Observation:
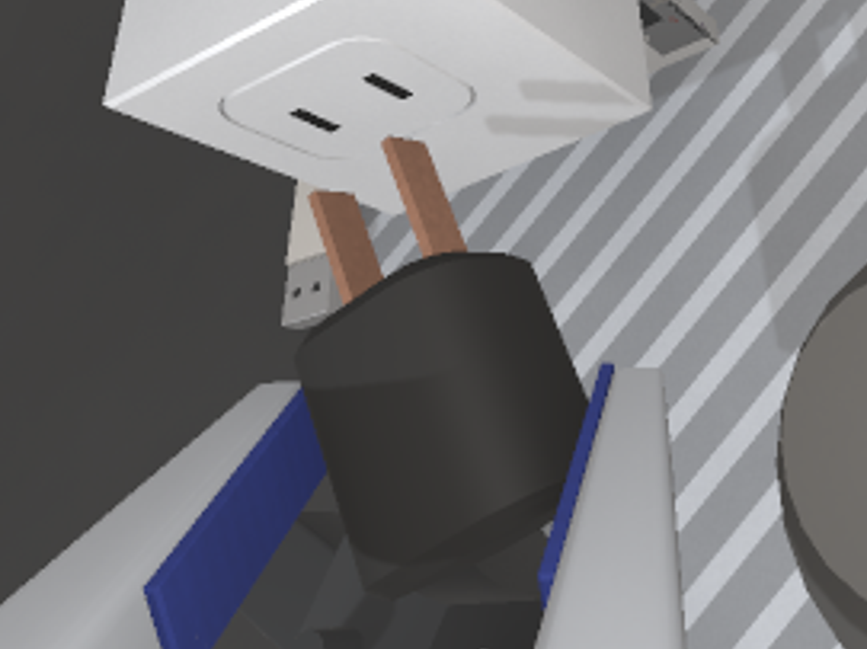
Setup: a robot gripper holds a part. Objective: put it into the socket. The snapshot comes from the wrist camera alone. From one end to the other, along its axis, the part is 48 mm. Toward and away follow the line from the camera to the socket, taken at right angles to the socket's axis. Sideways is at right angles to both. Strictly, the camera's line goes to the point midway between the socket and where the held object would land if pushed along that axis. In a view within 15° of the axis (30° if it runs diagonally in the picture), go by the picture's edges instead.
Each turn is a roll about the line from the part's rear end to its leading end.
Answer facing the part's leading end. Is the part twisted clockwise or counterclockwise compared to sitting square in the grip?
clockwise
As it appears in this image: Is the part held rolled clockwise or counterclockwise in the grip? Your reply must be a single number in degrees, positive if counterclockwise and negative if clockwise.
22
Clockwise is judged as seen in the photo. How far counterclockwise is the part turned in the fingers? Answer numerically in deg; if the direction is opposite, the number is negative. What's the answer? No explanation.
22
